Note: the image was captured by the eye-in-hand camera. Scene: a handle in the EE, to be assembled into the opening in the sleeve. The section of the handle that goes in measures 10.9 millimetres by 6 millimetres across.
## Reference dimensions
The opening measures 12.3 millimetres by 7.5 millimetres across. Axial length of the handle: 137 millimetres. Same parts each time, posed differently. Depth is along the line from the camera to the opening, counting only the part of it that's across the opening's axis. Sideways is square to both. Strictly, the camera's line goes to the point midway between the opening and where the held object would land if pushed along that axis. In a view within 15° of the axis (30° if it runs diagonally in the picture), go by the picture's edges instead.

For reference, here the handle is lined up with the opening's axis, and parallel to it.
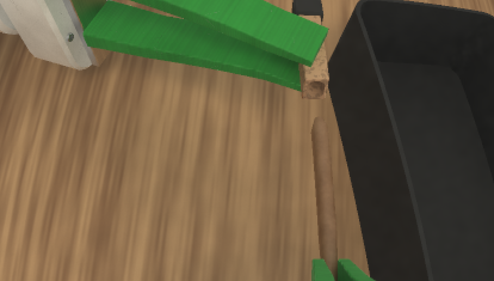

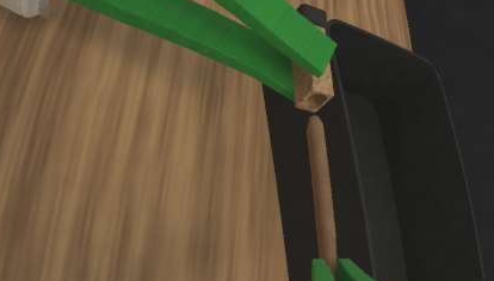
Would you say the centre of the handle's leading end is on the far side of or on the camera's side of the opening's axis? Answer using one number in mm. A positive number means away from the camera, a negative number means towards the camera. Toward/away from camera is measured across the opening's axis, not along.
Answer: 1.2
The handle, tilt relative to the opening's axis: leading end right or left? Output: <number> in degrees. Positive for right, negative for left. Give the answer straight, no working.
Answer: -1.7
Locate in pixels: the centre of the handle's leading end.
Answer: x=313, y=119

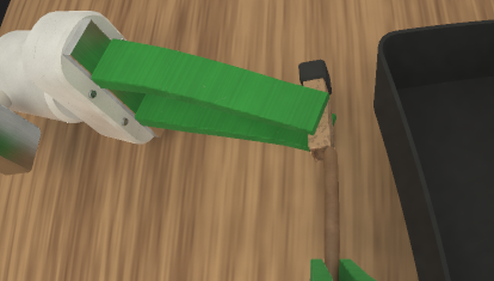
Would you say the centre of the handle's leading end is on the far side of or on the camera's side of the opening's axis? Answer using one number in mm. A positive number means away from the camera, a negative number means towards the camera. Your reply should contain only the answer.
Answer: -4.4
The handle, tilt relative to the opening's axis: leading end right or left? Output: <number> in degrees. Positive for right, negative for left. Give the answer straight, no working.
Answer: 2.8
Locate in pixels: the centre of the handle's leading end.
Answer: x=330, y=151

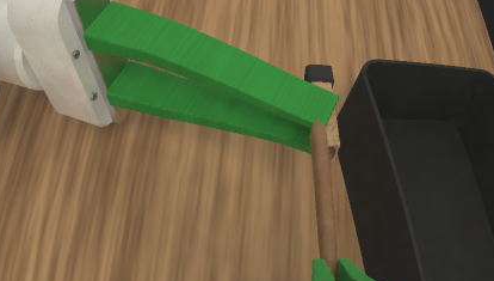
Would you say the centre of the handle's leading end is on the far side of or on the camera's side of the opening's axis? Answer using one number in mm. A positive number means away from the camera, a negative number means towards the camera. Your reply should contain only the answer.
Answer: -23.4
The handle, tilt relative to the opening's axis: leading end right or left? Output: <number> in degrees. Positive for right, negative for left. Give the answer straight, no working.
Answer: 0.4
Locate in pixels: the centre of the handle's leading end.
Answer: x=316, y=124

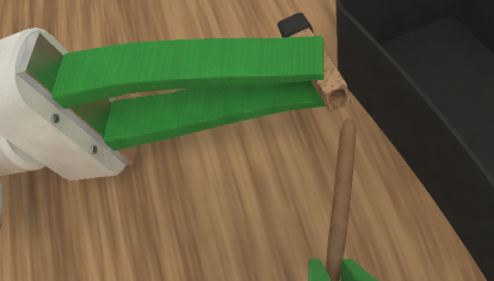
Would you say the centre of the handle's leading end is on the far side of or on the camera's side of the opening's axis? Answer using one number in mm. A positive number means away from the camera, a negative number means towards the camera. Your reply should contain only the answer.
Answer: 1.4
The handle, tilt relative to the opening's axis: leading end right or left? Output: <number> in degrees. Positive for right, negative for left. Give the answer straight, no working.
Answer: 29.6
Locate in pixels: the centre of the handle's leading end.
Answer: x=348, y=122

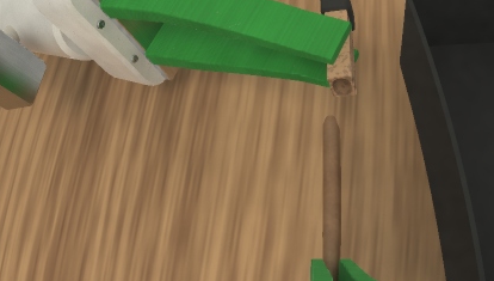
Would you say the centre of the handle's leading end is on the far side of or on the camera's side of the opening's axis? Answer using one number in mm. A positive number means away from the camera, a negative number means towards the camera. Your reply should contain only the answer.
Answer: 1.7
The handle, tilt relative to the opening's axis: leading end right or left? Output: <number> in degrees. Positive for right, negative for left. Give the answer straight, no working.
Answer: 0.0
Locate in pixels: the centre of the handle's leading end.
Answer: x=331, y=119

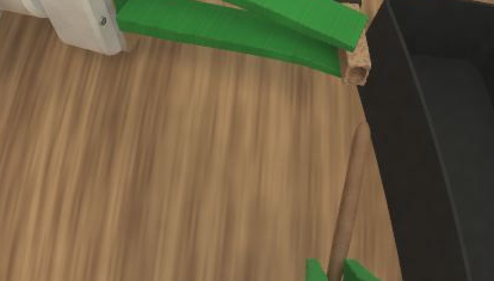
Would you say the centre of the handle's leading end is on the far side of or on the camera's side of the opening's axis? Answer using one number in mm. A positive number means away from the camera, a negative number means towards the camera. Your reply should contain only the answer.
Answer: 2.3
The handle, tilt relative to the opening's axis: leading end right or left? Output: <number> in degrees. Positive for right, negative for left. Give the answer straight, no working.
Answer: 14.7
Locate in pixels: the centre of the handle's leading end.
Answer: x=363, y=126

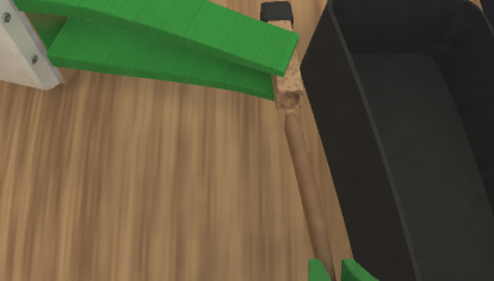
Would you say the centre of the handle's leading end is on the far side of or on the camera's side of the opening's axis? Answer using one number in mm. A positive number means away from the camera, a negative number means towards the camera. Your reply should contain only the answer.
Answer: -1.7
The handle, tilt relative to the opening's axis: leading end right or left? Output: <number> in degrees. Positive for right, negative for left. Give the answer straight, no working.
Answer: -5.4
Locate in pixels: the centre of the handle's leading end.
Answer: x=289, y=116
